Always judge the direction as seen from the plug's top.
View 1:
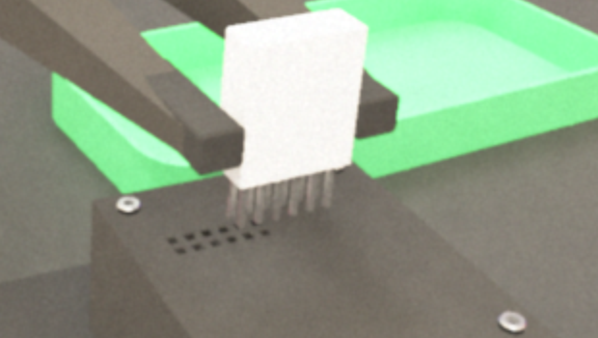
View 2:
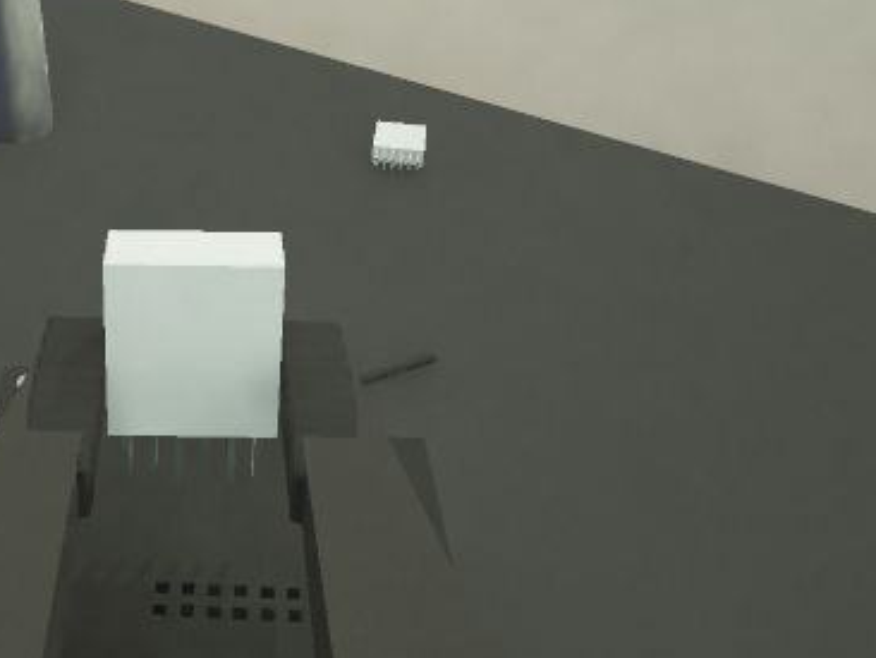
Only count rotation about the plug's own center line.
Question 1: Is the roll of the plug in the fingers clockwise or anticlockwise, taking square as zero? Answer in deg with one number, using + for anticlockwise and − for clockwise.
0
